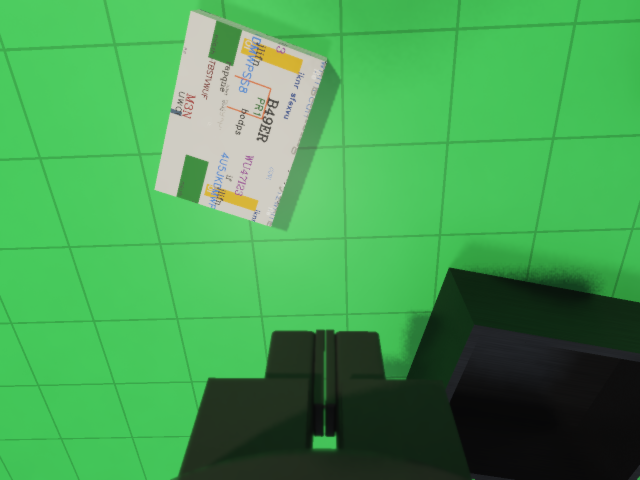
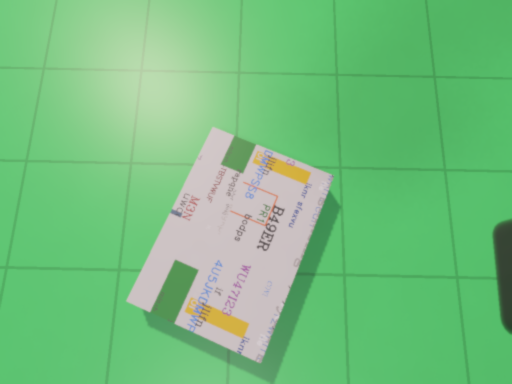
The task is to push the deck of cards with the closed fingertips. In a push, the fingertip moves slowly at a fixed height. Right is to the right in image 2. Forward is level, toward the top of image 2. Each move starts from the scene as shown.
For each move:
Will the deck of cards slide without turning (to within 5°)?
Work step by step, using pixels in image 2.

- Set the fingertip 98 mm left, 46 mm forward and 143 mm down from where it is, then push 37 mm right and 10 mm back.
Center of mass: (235, 238)
Path: (129, 191) to (204, 210)
Looking along the push, its line passes 9 mm left of the center of mass.
Pushing on the left turns it clockwise.
Answer: No.

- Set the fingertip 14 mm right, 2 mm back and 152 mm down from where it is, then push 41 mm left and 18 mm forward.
Center of mass: (235, 238)
Path: (355, 291) to (270, 255)
The line of the push goes through the center of mass.
That leaves almost no lever to turn it.
Answer: Yes.
